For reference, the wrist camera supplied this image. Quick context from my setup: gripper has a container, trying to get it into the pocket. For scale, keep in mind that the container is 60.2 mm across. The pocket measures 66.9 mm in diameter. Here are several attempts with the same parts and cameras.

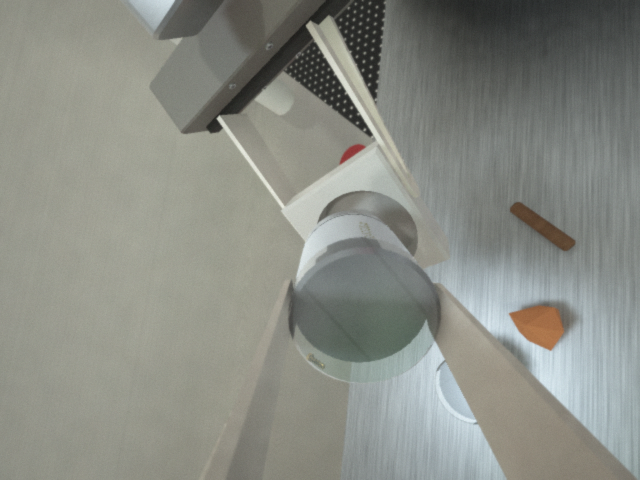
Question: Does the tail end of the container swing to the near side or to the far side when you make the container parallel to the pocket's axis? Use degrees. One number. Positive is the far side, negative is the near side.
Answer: 18.6
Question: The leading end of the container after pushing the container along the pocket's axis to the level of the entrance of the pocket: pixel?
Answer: (355, 244)

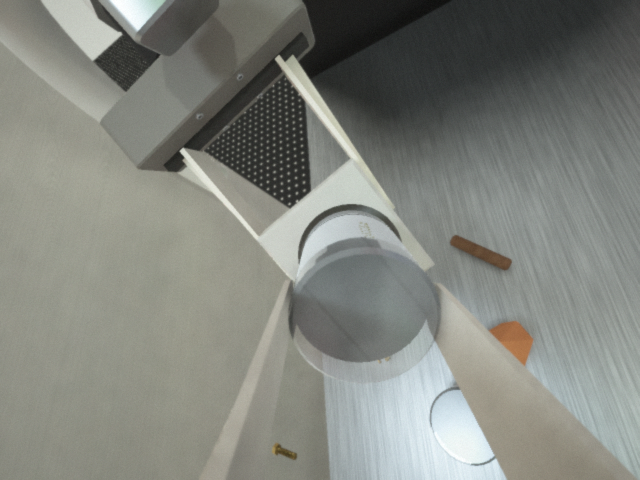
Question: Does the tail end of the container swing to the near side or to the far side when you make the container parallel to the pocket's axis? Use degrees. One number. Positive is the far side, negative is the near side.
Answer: 0.0
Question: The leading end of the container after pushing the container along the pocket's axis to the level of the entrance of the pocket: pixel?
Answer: (350, 256)

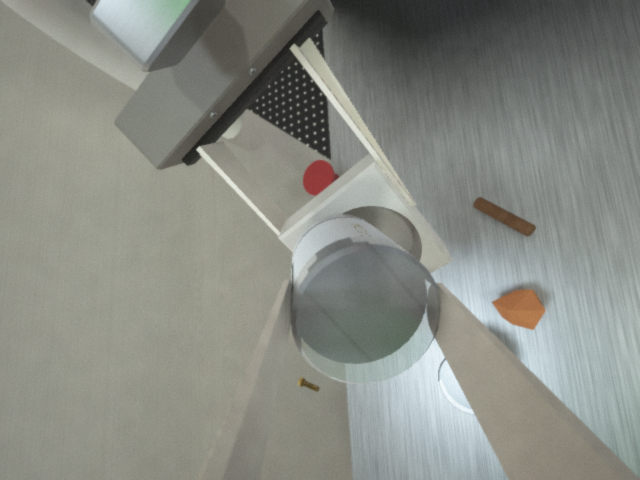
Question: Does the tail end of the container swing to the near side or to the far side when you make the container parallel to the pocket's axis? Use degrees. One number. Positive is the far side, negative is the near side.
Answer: 15.3
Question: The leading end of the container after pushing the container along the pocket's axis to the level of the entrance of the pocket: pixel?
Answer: (339, 253)

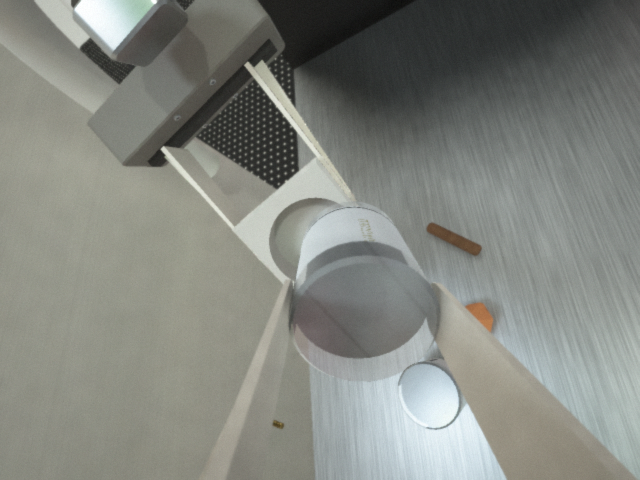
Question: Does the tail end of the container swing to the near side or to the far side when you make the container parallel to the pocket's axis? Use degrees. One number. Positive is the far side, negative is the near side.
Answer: -3.4
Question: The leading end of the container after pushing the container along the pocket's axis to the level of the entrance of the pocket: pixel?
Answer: (348, 235)

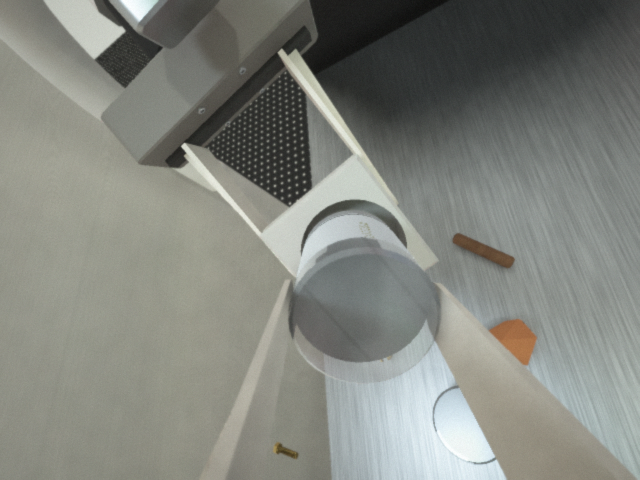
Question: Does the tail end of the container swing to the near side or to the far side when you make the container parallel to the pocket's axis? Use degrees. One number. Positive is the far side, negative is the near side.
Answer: 0.0
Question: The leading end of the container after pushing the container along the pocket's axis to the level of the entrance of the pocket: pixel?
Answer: (350, 256)

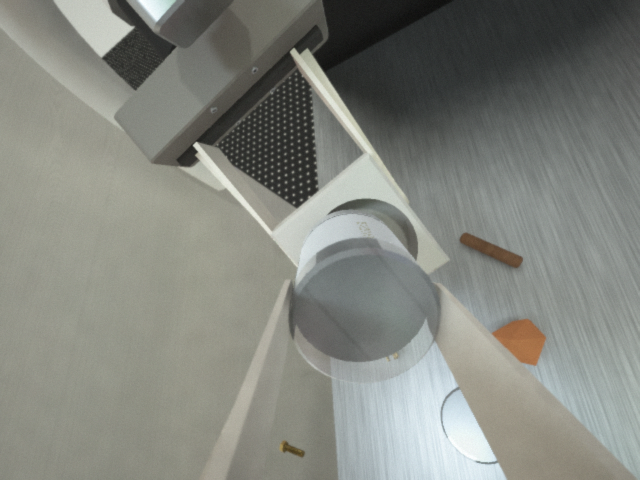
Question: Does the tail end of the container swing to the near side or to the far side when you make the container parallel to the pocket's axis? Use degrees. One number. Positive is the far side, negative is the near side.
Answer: -0.8
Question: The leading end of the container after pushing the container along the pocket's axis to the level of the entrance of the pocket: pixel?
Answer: (348, 255)
